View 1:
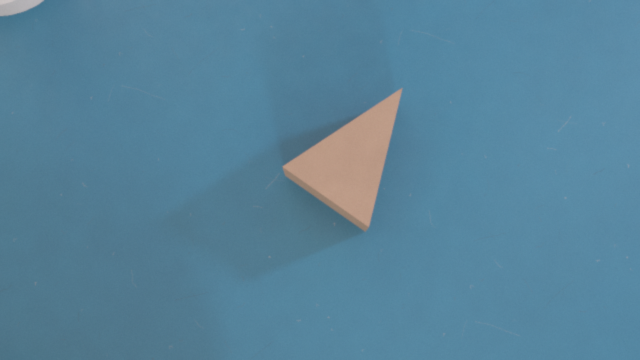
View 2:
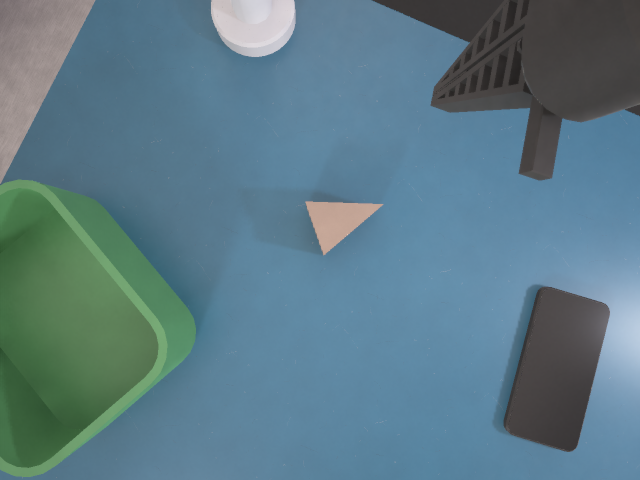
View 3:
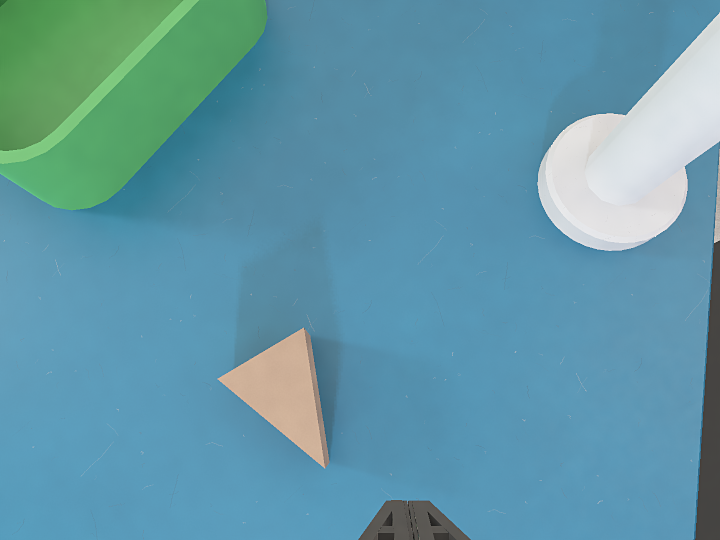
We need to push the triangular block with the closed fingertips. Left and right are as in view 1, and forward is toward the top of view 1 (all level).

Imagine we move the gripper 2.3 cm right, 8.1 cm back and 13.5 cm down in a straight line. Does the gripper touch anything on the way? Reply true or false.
false
